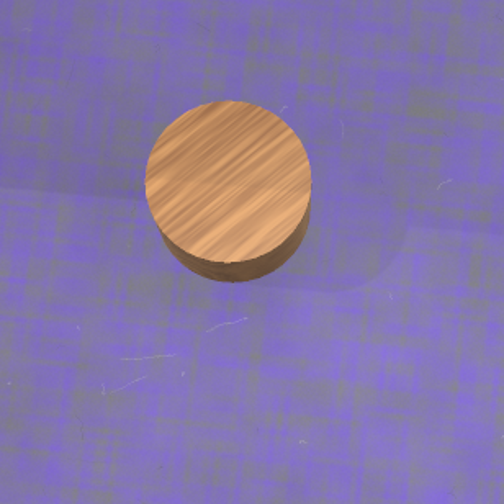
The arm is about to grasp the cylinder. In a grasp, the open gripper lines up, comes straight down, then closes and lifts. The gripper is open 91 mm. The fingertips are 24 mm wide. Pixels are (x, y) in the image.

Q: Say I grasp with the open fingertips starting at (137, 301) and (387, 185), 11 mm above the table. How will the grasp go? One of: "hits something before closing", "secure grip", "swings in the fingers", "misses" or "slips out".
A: secure grip
